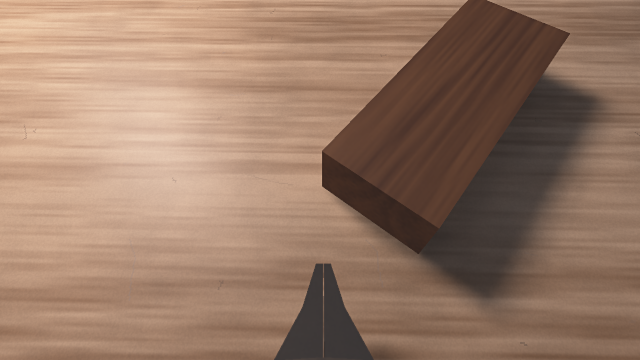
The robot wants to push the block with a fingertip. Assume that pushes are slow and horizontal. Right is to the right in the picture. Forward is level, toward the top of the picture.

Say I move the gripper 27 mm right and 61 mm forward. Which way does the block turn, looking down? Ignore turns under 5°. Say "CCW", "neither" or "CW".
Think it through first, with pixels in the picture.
The push goes from [323, 273] to [384, 130].
In the picture, it goes mostly up.
The center of mass is at [449, 108]. Projected to the push's height, it's at [456, 92].
The push's line passes left of the center of mass.
Pushing up, left of the center of mass, turns it clockwise.
Answer: CW

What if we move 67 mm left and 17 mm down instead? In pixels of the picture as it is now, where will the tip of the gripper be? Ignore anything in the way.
[150, 285]

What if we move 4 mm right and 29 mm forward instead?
[334, 199]
